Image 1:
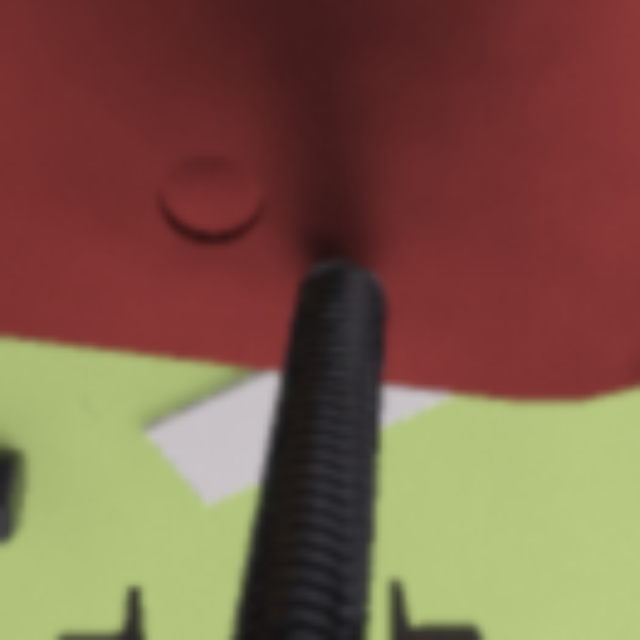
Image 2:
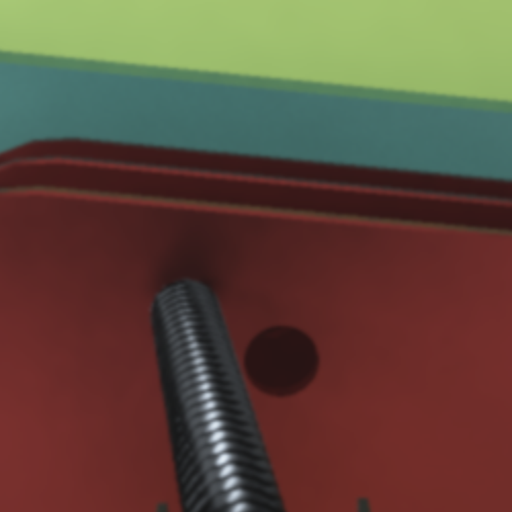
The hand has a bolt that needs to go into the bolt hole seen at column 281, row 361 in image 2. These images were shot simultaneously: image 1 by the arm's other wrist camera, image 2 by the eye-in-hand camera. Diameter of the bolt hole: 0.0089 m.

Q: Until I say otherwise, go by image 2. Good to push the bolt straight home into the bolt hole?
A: Not yet. Swing the bolt's rear end 5.0 degrees left and 5.5 degrees to the near side, pivoting on its tip. Shift the bolt 10.2 mm right and 9.0 mm to the far side. Then slide it straight in.
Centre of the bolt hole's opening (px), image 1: [210, 201]
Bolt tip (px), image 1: [341, 298]
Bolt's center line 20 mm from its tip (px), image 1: [323, 441]
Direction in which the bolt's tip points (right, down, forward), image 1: [0.18, -0.38, 0.90]
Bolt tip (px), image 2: [184, 309]
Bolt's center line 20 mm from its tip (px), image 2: [206, 401]
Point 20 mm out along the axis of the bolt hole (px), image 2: [302, 444]
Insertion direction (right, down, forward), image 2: [-0.01, -0.19, 0.98]
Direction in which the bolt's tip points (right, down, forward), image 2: [-0.11, -0.27, 0.96]
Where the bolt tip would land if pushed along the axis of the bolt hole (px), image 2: [184, 301]
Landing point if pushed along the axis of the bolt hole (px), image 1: [340, 279]

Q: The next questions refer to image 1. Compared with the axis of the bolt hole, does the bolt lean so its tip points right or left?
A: Right
